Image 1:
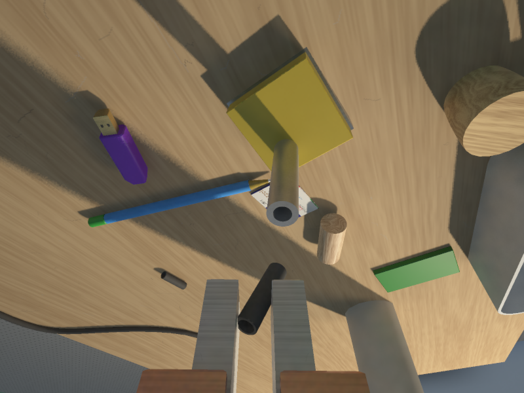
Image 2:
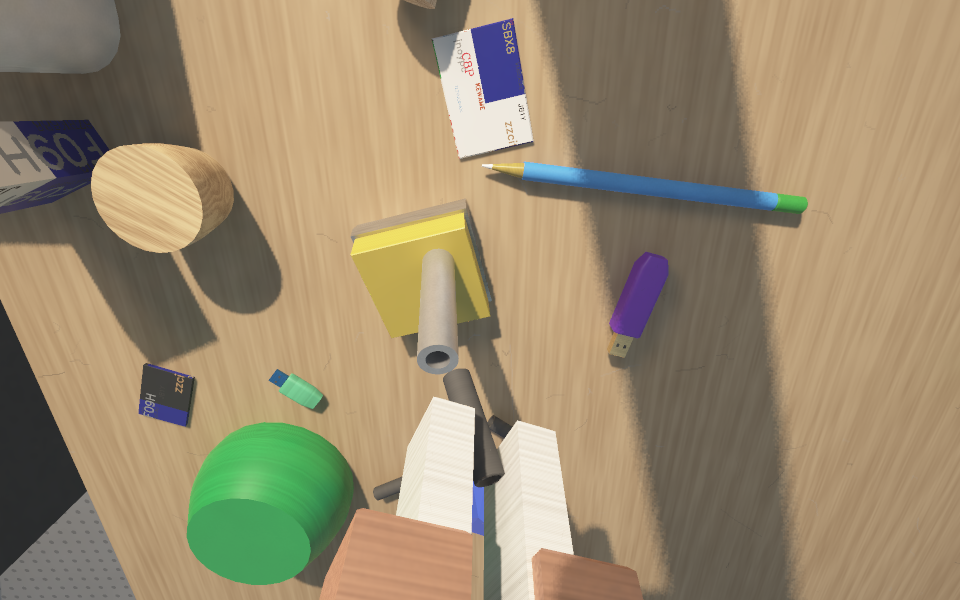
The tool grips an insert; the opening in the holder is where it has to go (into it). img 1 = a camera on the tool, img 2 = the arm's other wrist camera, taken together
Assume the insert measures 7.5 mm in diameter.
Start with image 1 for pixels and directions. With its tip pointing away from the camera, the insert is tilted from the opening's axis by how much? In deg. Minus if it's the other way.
6
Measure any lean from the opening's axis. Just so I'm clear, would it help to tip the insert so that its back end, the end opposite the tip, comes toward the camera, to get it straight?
No
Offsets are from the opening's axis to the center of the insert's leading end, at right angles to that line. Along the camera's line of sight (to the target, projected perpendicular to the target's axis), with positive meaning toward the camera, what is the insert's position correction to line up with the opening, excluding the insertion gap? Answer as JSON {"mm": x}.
{"mm": 13.1}
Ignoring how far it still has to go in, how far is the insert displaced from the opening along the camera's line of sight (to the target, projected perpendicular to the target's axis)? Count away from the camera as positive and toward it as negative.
+13.1 mm
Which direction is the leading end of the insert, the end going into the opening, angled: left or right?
right
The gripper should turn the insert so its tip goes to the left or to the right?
So the tip goes to the left.
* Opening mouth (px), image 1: (282, 214)
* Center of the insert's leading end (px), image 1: (277, 270)
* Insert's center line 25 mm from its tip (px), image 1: (250, 319)
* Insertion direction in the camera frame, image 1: [0.10, -0.58, 0.81]
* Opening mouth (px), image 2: (437, 359)
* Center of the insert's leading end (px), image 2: (456, 376)
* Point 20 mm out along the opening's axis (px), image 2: (437, 411)
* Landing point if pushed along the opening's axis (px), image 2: (454, 330)
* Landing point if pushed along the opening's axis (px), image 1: (279, 238)
